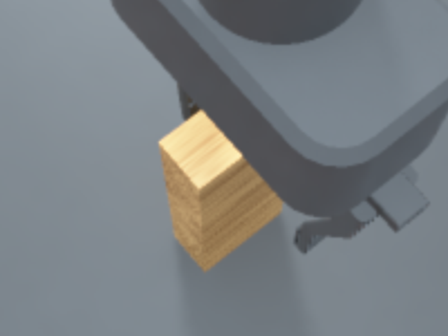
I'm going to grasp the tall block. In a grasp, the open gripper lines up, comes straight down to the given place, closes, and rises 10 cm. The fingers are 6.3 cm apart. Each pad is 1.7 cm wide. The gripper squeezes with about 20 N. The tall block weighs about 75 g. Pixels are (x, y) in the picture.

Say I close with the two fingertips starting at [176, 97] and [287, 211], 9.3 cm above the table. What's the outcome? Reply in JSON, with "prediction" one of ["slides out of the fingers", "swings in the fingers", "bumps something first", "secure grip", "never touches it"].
{"prediction": "secure grip"}
